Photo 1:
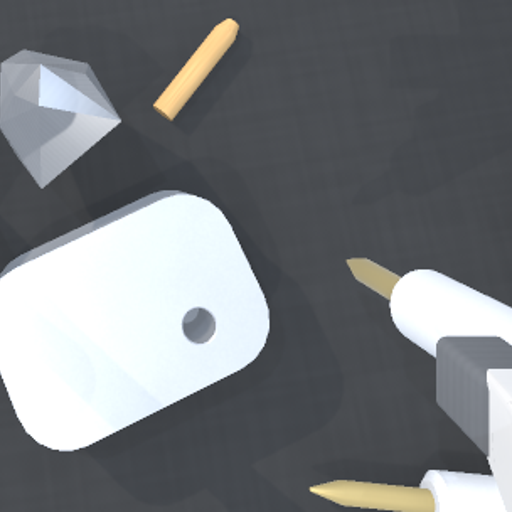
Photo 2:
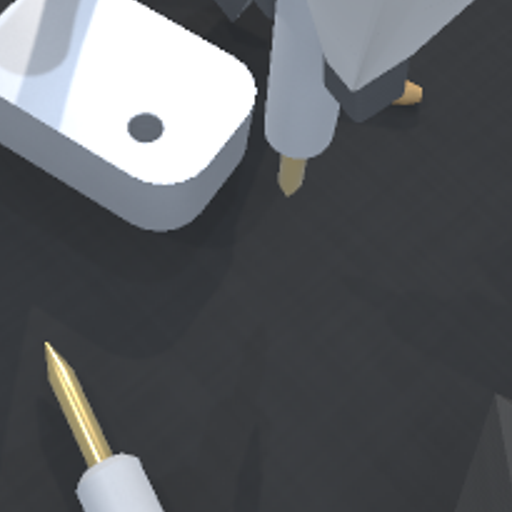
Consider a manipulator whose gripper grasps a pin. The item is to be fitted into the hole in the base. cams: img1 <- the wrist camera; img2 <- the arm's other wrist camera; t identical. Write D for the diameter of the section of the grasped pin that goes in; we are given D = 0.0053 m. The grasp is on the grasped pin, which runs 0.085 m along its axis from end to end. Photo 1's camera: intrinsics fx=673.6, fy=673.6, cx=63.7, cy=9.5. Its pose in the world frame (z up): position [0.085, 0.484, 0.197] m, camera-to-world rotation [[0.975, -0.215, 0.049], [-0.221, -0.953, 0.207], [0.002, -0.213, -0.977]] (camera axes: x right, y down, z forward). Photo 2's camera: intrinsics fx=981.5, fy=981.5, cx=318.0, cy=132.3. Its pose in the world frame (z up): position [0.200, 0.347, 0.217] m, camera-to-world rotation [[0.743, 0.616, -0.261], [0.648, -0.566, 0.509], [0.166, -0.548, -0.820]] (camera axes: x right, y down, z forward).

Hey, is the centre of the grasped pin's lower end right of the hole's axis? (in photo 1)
yes
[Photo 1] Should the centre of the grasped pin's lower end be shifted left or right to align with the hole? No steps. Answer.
left
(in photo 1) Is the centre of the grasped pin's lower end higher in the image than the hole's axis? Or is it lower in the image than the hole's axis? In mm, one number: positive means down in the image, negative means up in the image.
-15.7
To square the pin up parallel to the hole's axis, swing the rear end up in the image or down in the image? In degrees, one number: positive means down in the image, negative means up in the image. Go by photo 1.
-7
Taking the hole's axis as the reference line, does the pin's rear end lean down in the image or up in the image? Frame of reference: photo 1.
down
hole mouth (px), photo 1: (199, 326)
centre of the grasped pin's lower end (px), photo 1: (347, 260)
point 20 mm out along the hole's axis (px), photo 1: (218, 349)
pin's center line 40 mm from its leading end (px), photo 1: (451, 321)
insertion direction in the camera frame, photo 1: [0.00, 0.21, 0.98]
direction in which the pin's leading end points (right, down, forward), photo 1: [-0.04, 0.10, 0.99]
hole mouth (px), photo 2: (145, 127)
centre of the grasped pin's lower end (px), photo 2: (287, 195)
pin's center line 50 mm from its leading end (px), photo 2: (307, 79)
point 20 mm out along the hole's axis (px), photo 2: (147, 76)
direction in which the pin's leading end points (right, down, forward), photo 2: [-0.10, 0.47, 0.88]
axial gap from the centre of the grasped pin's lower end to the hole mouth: 6.2 mm
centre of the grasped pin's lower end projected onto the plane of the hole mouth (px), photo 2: (283, 208)
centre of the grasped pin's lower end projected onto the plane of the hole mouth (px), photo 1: (337, 257)
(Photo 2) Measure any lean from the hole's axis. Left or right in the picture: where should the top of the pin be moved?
Right
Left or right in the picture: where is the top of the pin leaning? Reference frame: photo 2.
Left
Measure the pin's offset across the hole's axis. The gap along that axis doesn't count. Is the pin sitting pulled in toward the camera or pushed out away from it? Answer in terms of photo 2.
Pulled in toward the camera, 16.3 mm.
